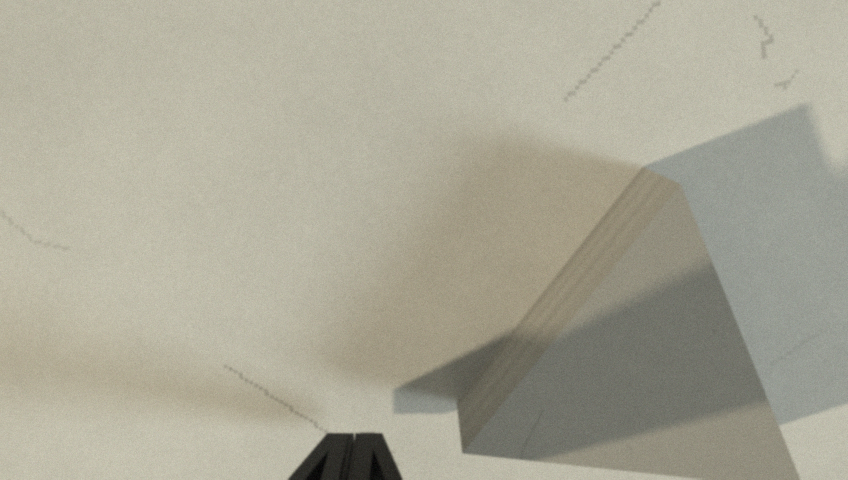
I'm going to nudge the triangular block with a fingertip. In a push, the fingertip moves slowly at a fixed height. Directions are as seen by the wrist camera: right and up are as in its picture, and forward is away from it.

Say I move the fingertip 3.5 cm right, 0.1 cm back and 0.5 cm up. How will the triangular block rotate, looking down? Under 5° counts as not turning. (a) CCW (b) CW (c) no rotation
a

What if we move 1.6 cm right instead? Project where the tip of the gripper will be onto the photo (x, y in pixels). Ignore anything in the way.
(462, 445)
